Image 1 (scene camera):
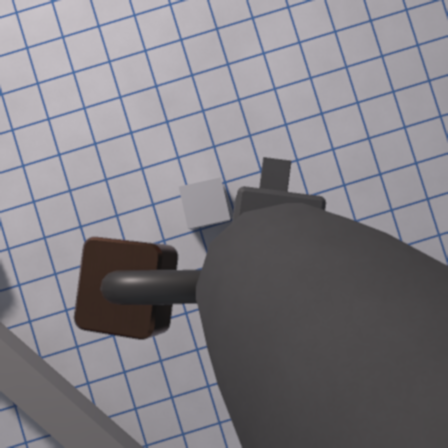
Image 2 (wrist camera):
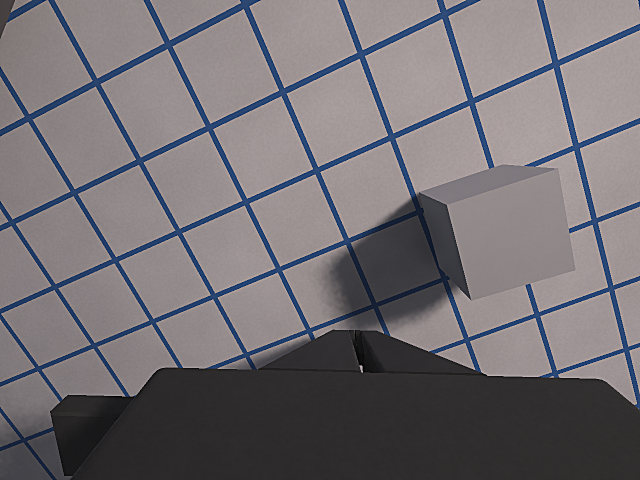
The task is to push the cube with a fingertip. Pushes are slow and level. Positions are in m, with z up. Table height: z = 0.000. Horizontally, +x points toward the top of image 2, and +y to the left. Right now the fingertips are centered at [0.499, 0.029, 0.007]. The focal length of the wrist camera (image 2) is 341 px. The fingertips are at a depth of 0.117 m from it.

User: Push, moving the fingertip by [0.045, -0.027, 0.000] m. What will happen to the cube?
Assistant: It slides, and turns clockwise by about 20° (seen from above).

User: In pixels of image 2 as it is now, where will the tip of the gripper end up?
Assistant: [444, 205]

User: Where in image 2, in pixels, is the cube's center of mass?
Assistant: [488, 226]
